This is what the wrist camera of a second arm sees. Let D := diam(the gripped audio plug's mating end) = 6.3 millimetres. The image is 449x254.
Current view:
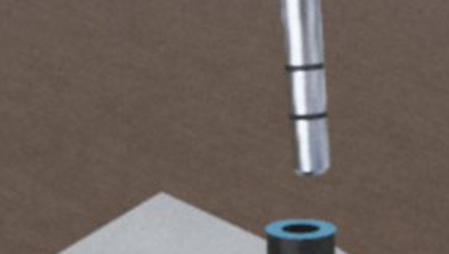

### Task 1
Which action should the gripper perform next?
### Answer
Tilt the gripped audio plug's back end 4 deg to the right, pivoting on its leading end. Move the gripped audio plug 1.9 mm to the left. Then push it straight in.
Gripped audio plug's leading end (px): (311, 172)
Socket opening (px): (300, 228)
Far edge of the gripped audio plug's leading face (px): (311, 170)
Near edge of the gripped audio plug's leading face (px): (311, 175)
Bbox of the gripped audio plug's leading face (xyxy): [298, 169, 324, 175]
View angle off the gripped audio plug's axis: 78 deg
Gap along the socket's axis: 9.7 mm
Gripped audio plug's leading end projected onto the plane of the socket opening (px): (311, 228)
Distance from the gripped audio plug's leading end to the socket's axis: 1.9 mm
